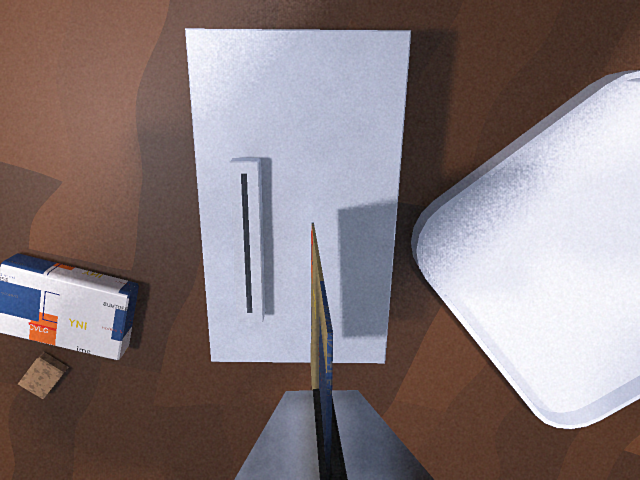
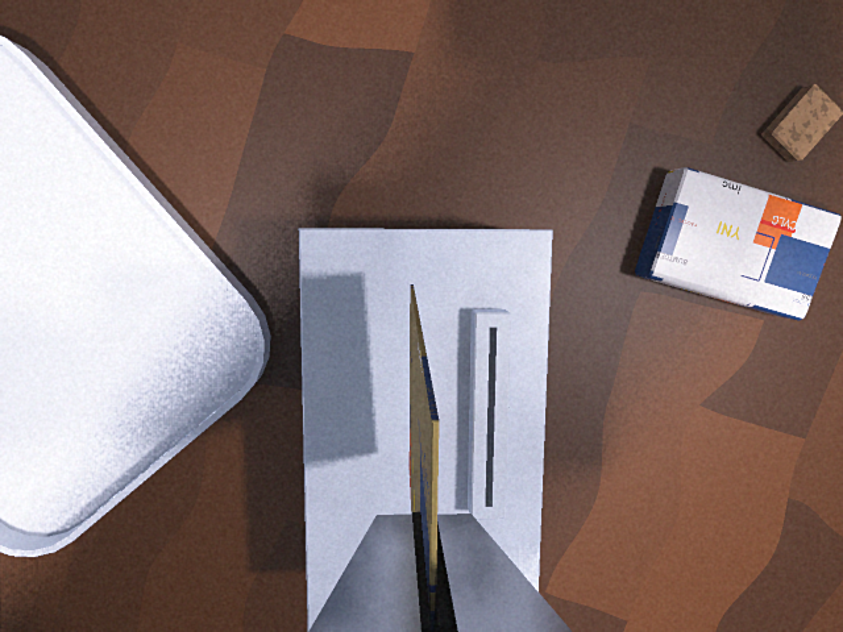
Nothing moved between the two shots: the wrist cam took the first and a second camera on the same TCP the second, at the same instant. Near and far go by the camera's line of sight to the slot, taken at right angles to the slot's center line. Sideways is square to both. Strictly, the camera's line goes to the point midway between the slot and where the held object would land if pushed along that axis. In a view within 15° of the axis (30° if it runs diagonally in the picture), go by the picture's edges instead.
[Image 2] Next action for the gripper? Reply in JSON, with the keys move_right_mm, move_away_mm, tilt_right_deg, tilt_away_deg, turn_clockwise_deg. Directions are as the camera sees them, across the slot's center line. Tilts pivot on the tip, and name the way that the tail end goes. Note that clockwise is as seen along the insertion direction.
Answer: {"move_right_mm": 16.3, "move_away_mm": 23.1, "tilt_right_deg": 4, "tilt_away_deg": -5, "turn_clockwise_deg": 0}

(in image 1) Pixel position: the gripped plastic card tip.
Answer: (312, 296)

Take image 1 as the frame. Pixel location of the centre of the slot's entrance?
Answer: (246, 247)

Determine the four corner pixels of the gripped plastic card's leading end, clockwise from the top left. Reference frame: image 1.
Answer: (311, 226), (313, 226), (313, 360), (310, 361)

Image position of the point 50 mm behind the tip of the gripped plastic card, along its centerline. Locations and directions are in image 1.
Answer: (318, 369)

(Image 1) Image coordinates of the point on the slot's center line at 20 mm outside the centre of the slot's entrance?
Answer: (238, 268)

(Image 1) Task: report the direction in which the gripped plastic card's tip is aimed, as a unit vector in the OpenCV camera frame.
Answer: [-0.02, -0.24, 0.97]

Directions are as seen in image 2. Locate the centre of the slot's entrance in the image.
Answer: (491, 418)

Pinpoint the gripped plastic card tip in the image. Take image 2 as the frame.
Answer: (411, 382)

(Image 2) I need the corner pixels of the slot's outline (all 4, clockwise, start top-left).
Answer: (489, 327), (497, 327), (492, 505), (485, 506)

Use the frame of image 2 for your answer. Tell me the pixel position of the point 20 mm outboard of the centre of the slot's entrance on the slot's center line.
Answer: (505, 442)

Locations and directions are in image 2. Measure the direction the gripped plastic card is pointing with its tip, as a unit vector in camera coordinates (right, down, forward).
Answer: [-0.02, -0.24, 0.97]

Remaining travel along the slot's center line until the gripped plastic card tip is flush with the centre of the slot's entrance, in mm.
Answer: 11.4 mm

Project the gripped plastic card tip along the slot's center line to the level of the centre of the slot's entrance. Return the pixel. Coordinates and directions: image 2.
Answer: (409, 372)

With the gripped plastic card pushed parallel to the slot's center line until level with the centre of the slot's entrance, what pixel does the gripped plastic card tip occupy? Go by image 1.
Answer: (312, 282)

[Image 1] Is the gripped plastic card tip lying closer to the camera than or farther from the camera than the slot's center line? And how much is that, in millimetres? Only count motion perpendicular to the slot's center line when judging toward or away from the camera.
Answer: farther, 9.9 mm

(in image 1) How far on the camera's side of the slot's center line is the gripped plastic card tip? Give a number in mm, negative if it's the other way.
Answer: -9.9
